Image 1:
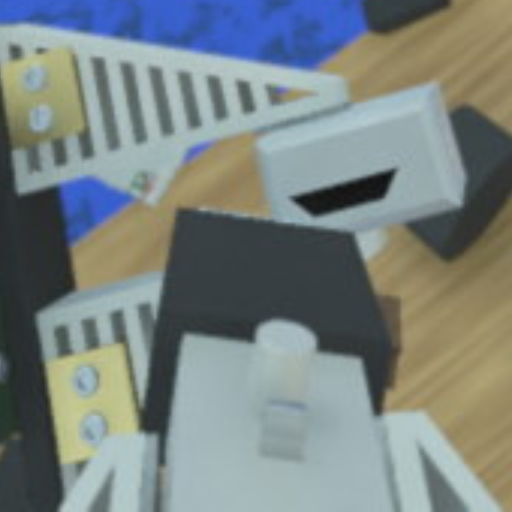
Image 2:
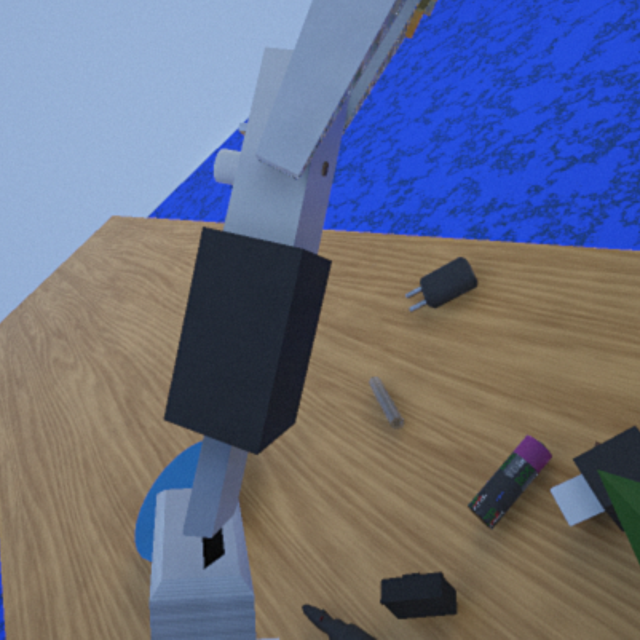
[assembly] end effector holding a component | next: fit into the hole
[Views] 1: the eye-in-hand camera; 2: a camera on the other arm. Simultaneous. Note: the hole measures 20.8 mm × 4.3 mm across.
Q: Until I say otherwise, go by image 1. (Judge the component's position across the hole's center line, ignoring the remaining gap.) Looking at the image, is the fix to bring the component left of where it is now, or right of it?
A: The fix is to bring it right.

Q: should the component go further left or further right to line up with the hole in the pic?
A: further right

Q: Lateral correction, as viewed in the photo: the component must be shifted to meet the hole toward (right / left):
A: Right

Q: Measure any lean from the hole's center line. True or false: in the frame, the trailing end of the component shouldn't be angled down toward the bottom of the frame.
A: True

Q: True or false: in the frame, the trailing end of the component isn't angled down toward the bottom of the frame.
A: False

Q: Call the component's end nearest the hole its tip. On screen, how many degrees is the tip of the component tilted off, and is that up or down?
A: 13°, up

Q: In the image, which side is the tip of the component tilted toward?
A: Left

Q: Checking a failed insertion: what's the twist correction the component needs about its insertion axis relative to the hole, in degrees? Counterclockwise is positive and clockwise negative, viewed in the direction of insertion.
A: 24°

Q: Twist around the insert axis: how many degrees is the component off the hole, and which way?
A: 24°, clockwise

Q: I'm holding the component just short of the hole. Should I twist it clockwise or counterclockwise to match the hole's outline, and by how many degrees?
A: Counterclockwise, 24 degrees.

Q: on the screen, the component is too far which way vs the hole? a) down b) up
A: a

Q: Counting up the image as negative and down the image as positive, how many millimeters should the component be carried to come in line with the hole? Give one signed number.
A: -3.7 mm
